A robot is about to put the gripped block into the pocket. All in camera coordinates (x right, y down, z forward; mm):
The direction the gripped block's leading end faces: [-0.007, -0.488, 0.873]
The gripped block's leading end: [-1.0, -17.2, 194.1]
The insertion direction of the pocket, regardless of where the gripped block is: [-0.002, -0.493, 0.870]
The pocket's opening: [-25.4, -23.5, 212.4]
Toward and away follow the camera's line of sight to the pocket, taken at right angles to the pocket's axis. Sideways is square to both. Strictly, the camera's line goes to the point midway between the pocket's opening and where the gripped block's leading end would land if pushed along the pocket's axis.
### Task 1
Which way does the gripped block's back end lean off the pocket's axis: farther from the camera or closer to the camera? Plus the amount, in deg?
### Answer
0 degrees
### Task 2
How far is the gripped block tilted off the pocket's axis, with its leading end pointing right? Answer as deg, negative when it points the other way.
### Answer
0
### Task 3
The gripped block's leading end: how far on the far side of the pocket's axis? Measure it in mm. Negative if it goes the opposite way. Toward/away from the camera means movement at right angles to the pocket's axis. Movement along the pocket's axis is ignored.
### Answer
-7.3
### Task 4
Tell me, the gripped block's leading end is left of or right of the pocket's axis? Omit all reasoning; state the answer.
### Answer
right
